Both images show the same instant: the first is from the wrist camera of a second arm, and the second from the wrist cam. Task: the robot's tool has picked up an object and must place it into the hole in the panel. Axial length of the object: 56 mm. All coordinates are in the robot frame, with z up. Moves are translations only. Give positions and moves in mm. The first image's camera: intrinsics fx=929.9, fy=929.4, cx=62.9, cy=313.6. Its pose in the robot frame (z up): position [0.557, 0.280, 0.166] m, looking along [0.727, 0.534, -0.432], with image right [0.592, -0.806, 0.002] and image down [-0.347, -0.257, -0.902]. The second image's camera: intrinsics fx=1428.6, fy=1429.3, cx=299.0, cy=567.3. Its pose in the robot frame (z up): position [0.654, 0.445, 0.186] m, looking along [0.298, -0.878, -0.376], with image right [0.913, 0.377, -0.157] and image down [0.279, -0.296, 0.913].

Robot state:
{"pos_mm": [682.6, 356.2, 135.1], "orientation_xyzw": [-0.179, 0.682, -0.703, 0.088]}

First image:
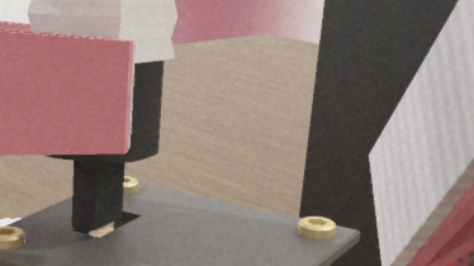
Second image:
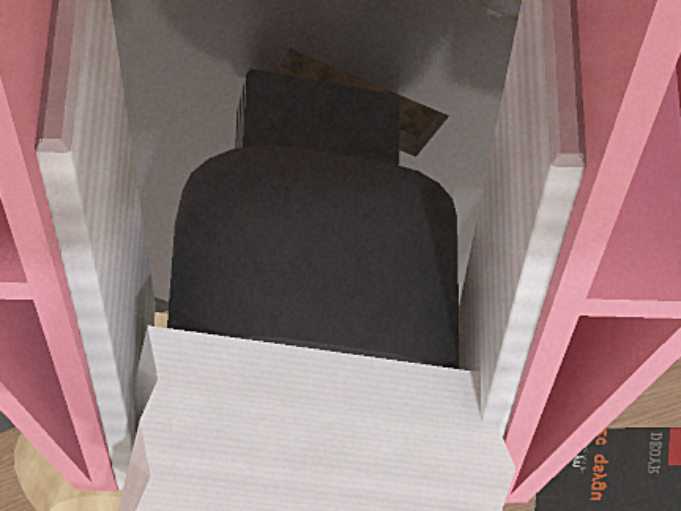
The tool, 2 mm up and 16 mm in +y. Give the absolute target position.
[682.6, 372.2, 137.1]

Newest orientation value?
[-0.179, 0.682, -0.703, 0.088]
